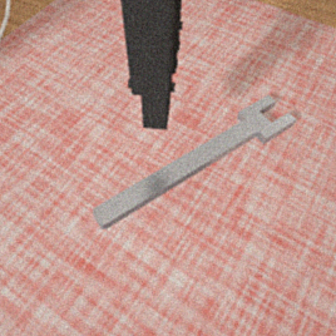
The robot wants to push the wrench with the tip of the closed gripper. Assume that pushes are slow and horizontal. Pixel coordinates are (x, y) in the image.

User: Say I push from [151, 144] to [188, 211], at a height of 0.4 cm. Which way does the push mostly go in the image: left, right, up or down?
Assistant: down

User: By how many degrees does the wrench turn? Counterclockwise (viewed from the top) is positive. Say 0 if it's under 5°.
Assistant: 30
